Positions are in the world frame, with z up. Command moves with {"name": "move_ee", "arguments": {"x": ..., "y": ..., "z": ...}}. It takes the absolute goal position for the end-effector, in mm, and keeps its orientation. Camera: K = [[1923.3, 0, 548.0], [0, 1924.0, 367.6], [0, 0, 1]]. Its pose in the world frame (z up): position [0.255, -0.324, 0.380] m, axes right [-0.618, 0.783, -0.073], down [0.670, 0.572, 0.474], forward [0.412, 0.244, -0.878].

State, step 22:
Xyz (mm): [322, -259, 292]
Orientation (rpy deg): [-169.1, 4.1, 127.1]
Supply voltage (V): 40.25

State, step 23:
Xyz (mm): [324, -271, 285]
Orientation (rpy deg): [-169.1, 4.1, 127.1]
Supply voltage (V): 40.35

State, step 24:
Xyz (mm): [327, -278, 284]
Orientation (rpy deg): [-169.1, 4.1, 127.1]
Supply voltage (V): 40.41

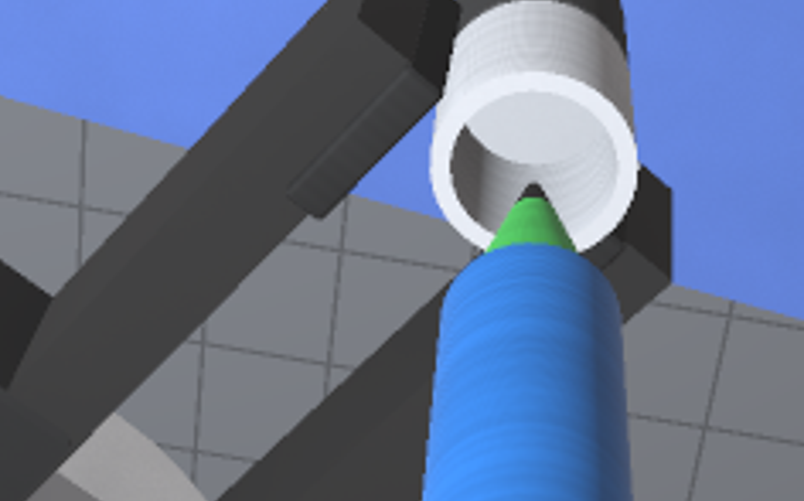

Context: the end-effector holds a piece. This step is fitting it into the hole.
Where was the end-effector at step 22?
[322, -259, 292]
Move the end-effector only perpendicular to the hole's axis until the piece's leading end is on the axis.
{"name": "move_ee", "arguments": {"x": 327, "y": -278, "z": 284}}
